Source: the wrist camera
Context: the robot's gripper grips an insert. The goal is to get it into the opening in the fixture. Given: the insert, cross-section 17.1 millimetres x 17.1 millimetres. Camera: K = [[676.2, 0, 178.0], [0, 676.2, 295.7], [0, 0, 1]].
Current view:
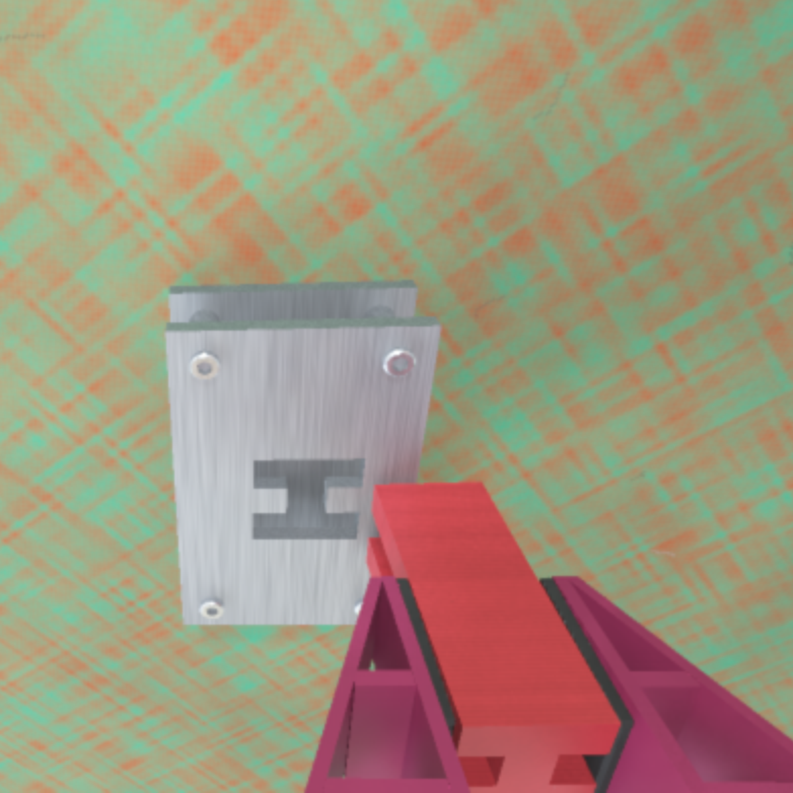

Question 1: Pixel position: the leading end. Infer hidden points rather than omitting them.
(421, 522)

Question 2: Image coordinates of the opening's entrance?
(306, 500)

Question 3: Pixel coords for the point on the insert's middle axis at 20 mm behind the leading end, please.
(467, 629)

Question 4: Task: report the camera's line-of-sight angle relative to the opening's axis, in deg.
45

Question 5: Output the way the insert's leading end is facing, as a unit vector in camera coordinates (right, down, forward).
[0.01, -0.44, 0.90]

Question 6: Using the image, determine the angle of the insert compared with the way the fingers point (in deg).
2

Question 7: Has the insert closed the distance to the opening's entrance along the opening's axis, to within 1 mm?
yes

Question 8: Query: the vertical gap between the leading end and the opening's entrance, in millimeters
0.6

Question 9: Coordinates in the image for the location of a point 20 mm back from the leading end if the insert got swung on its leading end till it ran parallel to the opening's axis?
(462, 631)

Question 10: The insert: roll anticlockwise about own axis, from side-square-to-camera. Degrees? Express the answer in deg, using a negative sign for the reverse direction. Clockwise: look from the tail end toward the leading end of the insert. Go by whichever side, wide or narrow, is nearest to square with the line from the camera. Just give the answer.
-23

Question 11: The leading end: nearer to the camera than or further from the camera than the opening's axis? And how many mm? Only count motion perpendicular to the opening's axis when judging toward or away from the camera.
9.7 mm further

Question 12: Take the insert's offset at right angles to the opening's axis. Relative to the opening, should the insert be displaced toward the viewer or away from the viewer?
Toward the viewer

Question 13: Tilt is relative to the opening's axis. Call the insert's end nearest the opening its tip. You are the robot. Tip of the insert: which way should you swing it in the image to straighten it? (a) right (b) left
a

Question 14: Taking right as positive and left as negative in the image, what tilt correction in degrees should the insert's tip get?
2°
